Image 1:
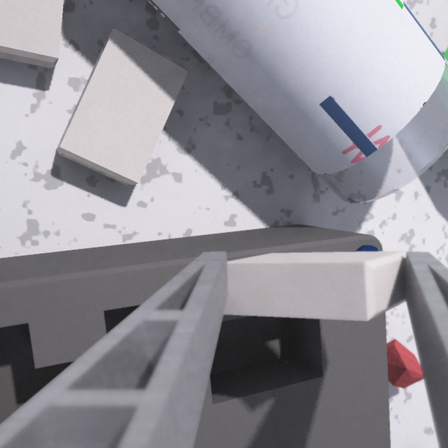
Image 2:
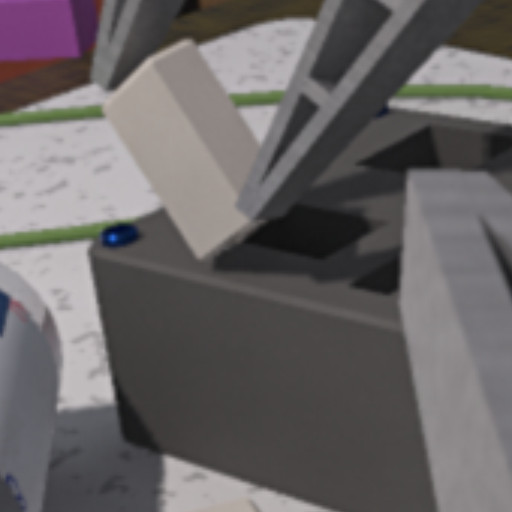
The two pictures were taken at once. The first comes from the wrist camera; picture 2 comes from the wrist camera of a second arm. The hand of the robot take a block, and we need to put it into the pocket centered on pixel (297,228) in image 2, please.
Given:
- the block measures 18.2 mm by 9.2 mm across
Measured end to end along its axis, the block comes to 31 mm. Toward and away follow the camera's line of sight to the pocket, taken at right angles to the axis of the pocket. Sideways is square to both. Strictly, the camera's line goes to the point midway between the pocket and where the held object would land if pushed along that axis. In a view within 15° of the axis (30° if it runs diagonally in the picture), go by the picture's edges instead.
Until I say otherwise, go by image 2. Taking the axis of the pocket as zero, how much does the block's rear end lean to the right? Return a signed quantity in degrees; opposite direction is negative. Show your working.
Tip at (248, 233)
30 mm back along its center line: (146, 75)
If it were straight, that would be at (220, 52)
The difference has a component of 79.4 px to the left
At about 6.4 px/mm, that's 79.4 / 6.4 = 12.4 mm
Its rear end leans asin(12.4 / 30) = 24° that way, so its tip points to the right
Answer: -24
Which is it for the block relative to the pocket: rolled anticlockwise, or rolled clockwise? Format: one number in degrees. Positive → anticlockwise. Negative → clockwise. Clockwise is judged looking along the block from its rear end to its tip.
-3
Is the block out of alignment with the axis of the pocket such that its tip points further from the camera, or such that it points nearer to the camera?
Nearer
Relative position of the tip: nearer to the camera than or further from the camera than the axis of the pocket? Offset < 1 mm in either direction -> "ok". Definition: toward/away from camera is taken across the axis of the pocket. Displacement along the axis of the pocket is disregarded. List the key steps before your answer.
Image 2: tip at (248, 233), pocket at (297, 228)
Image 1: tip at (243, 281), pocket at (267, 352)
Let g be the gap along the axis, d the offset away from image 2's camera, and s the offset to the right in image 2
s ≈ -8.0 mm
In image 2 it looks 0.4 mm out along the axis: 0.93 g + 0.37 d = 0.4
In image 1 it looks -11.4 mm out along the axis: 0.47 g + 0.88 d - 0.04 s = -11.4
Solving: g = 7.3 mm, d = -17.2 mm
Answer: Nearer
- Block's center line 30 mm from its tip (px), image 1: (388, 283)
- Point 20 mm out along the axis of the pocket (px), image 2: (281, 115)
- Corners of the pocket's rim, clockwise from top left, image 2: (207, 234), (275, 199), (390, 222), (322, 260)
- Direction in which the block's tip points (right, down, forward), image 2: [0.54, 0.84, -0.09]
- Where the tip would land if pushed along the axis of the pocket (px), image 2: (255, 274)
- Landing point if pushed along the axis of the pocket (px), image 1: (230, 276)
